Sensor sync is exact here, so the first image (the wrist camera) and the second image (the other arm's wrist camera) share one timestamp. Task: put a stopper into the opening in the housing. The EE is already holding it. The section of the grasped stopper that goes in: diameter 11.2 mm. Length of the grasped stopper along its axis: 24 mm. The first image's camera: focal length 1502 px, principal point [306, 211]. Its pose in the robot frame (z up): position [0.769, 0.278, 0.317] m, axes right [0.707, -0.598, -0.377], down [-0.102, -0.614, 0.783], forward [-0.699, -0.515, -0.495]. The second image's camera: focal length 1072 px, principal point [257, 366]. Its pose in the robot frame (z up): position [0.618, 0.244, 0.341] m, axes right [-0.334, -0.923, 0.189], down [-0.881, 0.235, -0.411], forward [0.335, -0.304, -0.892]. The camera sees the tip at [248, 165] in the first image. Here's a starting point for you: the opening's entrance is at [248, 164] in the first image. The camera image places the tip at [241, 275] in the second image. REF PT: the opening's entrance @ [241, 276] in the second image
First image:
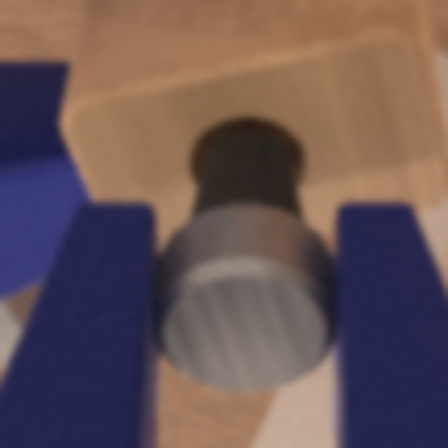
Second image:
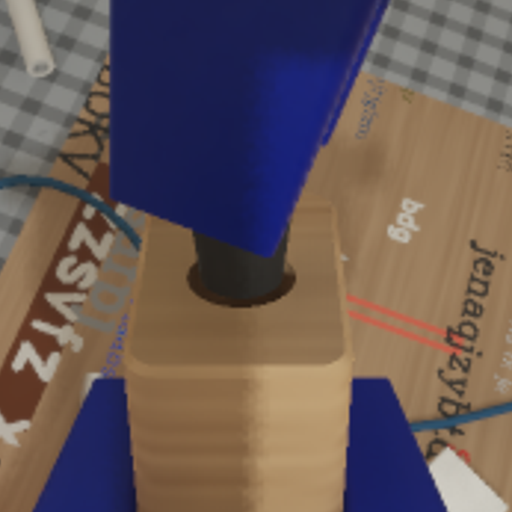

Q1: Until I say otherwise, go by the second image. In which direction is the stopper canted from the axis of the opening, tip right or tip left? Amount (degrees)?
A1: 0 deg
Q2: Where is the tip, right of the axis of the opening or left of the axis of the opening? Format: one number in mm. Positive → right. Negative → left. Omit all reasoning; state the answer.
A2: 0.0
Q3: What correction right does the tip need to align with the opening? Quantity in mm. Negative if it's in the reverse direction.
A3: 0.0
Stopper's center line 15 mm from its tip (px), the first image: [246, 269]
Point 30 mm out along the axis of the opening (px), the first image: [244, 390]
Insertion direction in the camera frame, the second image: [0.00, 0.79, 0.61]
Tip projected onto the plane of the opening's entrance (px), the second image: [241, 276]
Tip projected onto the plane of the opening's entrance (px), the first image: [248, 165]
